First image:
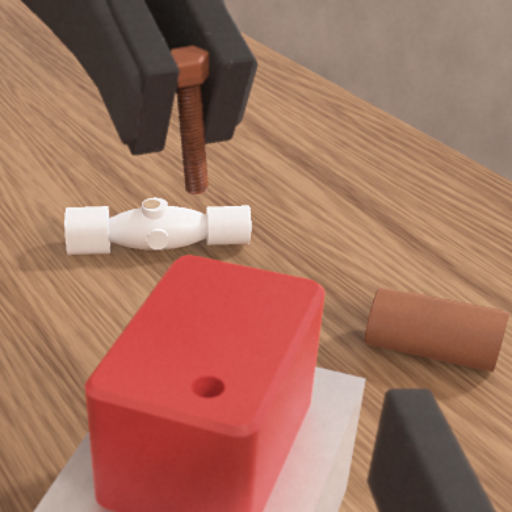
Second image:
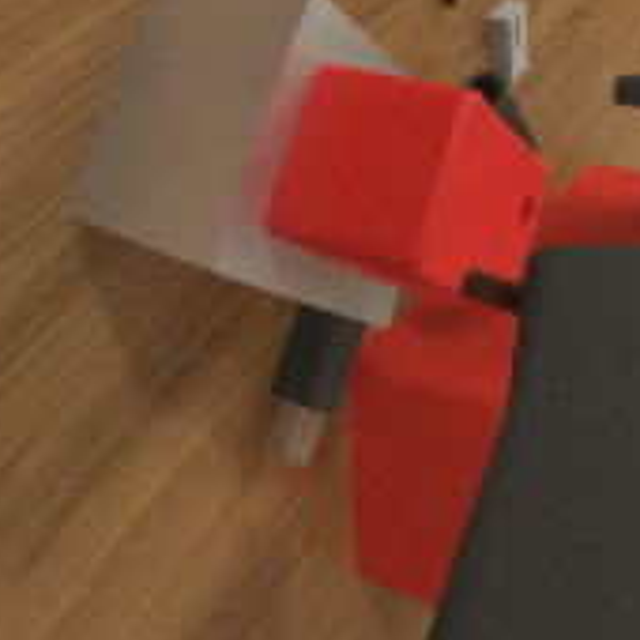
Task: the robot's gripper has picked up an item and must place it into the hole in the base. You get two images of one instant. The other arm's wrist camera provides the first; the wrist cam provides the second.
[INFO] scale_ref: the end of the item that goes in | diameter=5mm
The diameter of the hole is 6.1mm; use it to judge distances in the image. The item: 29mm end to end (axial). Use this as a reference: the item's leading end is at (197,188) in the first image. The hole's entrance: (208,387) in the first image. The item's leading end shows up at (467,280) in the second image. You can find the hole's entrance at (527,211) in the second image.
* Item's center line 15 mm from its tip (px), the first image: (191,123)
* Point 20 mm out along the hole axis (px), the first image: (210,294)
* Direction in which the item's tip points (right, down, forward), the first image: [0.14, 0.72, 0.68]
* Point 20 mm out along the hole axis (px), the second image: (621,232)
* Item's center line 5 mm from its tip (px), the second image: (498,291)
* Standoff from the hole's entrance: 11.4 mm
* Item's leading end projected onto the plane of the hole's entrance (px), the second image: (399,261)
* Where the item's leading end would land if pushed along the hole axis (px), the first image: (196,235)
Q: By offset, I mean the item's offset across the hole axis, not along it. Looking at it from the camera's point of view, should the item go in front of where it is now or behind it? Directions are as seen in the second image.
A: behind
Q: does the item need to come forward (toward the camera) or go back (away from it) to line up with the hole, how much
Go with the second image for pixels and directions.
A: back, 49.2 mm
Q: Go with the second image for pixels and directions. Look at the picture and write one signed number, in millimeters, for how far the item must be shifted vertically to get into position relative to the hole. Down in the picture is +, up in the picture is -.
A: -13.8 mm
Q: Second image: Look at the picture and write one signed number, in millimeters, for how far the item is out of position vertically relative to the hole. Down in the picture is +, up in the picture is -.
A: +13.8 mm
